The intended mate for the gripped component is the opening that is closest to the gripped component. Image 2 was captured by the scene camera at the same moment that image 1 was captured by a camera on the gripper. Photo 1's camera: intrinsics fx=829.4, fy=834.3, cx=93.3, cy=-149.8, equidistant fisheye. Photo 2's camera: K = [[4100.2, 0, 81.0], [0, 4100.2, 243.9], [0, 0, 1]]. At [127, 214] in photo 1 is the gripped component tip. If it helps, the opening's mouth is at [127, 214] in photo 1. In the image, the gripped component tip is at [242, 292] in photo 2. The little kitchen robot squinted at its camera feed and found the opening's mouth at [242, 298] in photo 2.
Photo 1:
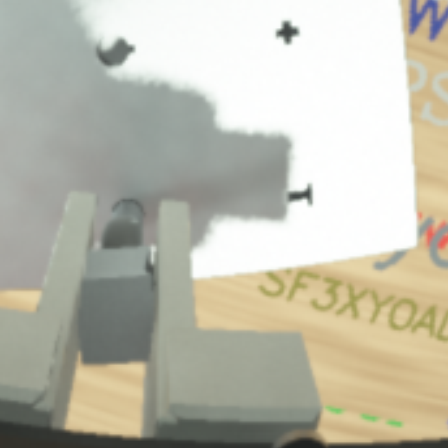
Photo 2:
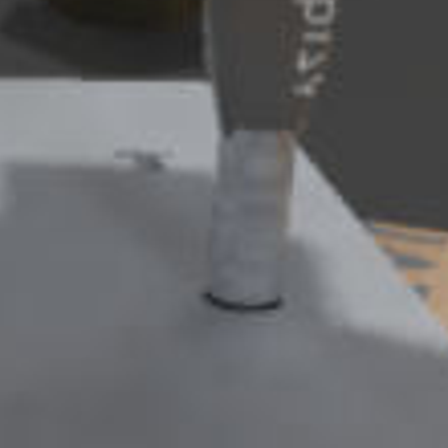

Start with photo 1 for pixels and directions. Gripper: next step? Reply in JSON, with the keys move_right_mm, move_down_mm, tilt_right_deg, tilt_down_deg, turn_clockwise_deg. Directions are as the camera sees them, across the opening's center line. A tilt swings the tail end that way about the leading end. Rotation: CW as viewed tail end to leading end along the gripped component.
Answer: {"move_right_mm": 0.0, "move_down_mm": 0.0, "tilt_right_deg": 0, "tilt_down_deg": 0, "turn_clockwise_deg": 0}
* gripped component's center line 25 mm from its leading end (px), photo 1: [123, 251]
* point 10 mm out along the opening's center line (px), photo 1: [126, 227]
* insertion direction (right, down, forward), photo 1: [0.06, 0.19, 0.98]
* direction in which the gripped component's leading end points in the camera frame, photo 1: [0.06, 0.19, 0.98]
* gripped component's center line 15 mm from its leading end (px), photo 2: [261, 102]
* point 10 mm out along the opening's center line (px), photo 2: [254, 172]
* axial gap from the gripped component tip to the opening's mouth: 0.5 mm
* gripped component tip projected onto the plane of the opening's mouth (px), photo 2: [242, 298]
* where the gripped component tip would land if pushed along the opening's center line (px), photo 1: [127, 214]
